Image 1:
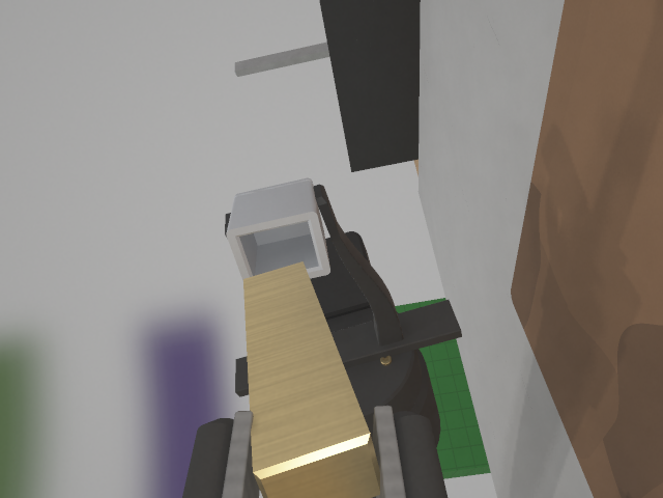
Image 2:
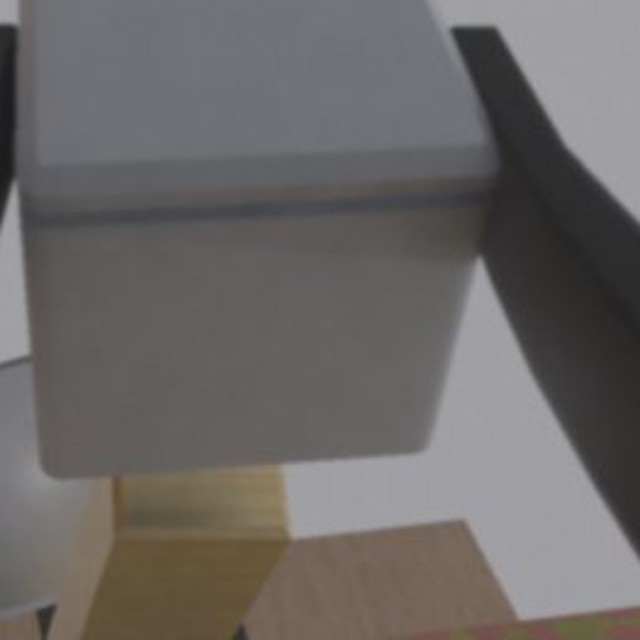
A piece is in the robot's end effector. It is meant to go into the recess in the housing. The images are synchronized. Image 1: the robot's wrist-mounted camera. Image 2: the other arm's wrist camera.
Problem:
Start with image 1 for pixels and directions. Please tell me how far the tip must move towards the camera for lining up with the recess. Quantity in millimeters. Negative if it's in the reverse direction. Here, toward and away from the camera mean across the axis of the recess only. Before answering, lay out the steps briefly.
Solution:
Tip at (278, 287), recess at (280, 253)
Gap along the axis ≈ 21.5 mm
Pushed straight in, it lands at (279, 244)
Its miss has a component of 8.6 px towards the camera
Scale that way ≈ 3.06 px/mm
Offset = 8.6 / 3.06 = 2.8 mm
Final answer: -2.8
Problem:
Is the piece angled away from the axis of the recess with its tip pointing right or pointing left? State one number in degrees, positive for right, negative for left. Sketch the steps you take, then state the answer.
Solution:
Tip at (278, 287)
50 mm back along its center line: (309, 427)
If it were straight, that would be at (277, 474)
The difference has a component of 31.6 px right
At about 6.76 px/mm, that's 31.6 / 6.76 = 4.7 mm
Its rear end leans asin(4.7 / 50) = 5° that way, so its tip points left
Final answer: -5
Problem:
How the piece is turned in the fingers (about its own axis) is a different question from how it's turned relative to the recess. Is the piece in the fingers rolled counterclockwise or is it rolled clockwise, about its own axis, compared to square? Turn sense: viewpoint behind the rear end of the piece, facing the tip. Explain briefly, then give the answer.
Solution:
Across its tip, its midline runs from (252, 295) to (305, 279)
Square in the fingers, that would run from (251, 290) to (306, 284)
So it's rolled about 12° counterclockwise
Final answer: counterclockwise
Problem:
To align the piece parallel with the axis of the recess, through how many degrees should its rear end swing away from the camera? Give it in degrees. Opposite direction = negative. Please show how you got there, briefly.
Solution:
Tip at (278, 287)
50 mm back along its center line: (309, 427)
If it were straight, that would be at (277, 474)
The difference has a component of 40.0 px towards the camera
At about 4.36 px/mm, that's 40.0 / 4.36 = 9.2 mm
Its rear end leans asin(9.2 / 50) = 11° that way, so its tip points away from the camera
Final answer: 11
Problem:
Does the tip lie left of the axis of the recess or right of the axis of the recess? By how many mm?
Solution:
left, 0.3 mm
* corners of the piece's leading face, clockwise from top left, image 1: (246, 279), (300, 263), (309, 295), (257, 311)
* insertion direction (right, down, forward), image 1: [-0.08, -0.52, 0.85]
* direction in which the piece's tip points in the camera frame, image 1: [-0.19, -0.35, 0.92]
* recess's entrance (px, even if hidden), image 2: (222, 334)
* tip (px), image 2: (200, 474)
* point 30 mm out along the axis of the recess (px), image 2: (206, 559)
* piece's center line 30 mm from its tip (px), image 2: (145, 603)
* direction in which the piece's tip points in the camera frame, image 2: [0.18, -0.68, -0.71]
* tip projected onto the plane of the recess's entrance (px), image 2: (211, 304)
